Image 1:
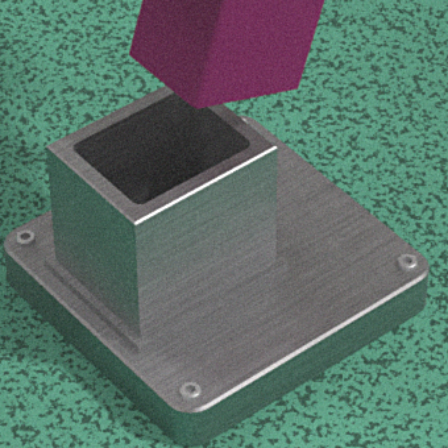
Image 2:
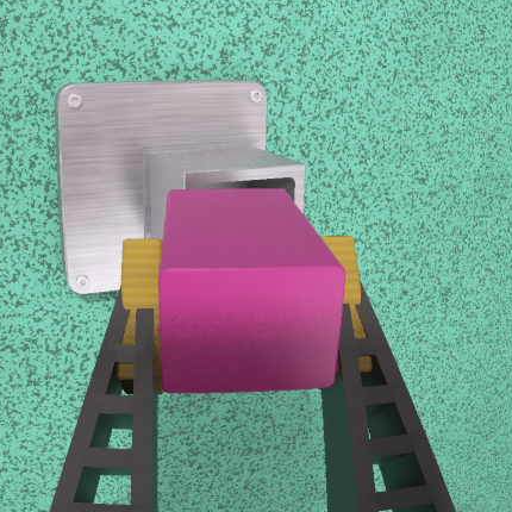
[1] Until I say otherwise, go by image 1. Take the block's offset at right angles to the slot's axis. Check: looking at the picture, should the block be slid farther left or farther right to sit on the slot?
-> Farther left
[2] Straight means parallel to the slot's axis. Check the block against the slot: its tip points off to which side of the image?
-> Left
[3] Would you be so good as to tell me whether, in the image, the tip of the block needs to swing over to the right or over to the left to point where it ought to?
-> It needs to swing 15° over to the right.
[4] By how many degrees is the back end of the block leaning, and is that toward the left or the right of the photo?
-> 15°, toward the right.
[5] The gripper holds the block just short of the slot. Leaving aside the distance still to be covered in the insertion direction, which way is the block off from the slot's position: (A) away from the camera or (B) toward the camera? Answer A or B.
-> A
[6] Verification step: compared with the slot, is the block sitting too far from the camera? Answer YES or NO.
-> YES
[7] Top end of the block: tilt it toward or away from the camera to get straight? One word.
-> toward
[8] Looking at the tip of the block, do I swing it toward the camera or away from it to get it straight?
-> Away
